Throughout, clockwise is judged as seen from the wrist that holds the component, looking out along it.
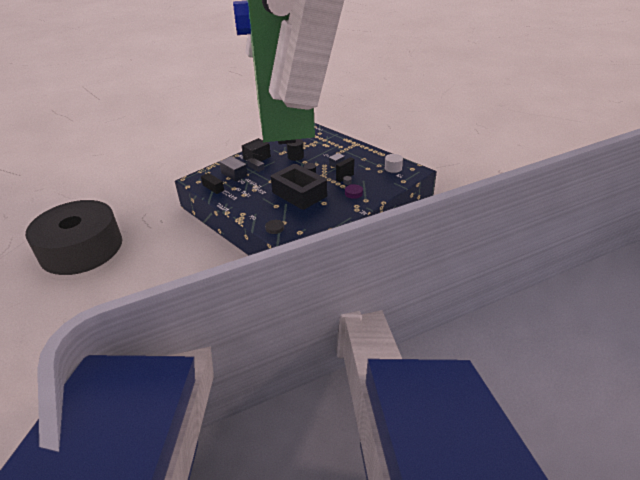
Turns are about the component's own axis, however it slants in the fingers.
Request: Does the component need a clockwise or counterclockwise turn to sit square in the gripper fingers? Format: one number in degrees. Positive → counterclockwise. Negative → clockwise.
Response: +8
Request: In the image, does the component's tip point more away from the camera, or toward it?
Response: Away
